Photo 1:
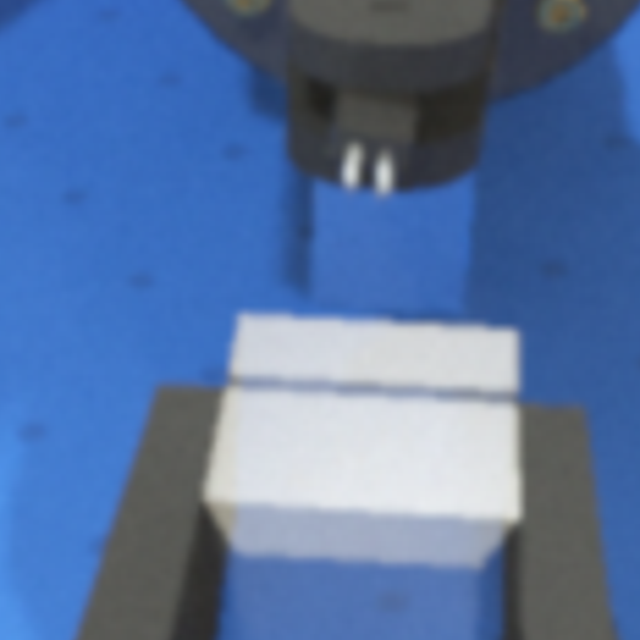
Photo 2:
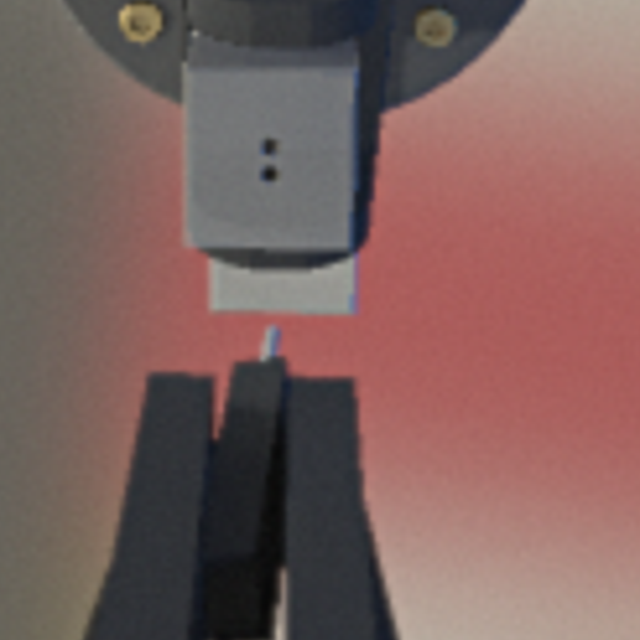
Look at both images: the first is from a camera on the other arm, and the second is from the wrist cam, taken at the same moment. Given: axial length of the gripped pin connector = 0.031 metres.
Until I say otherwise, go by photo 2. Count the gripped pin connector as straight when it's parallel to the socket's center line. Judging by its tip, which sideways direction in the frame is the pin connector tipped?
Right

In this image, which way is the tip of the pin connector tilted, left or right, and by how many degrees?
Right, 4 degrees

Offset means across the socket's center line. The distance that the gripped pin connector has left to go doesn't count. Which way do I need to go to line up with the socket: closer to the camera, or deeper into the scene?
Deeper into the scene.

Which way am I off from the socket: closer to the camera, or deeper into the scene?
Closer to the camera.

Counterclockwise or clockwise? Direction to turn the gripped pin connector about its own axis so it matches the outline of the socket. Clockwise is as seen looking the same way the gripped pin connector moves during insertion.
Clockwise

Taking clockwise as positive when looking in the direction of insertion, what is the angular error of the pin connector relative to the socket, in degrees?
-12°

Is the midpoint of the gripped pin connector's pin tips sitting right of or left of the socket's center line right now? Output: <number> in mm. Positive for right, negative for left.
1

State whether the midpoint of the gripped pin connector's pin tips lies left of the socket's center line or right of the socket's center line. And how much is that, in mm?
1 mm right
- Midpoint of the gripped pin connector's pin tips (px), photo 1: (366, 193)
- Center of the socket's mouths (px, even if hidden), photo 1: (373, 422)
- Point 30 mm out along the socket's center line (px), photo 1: (391, 220)
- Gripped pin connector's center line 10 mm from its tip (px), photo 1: (372, 134)
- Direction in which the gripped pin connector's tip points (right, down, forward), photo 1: [-0.04, 0.41, -0.91]
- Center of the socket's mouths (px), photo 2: (270, 160)
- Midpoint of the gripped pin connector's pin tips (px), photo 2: (276, 348)
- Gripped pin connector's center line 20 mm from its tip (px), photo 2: (250, 501)
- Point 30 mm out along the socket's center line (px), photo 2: (262, 327)
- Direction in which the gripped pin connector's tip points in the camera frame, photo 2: [0.10, -0.34, 0.94]
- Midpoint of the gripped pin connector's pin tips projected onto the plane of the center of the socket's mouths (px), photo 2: (284, 137)
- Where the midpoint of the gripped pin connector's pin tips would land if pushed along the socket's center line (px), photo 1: (338, 437)
